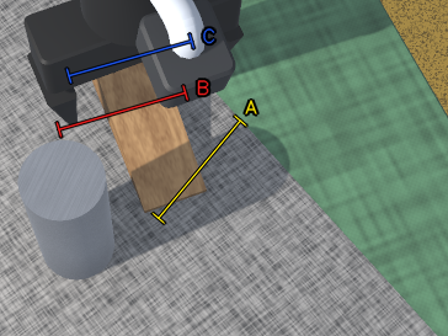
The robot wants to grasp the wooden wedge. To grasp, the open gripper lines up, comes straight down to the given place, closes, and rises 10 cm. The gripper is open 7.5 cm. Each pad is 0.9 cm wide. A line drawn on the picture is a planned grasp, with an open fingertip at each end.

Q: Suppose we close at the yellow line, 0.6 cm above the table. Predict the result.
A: It slips out of the fingers as they lift.
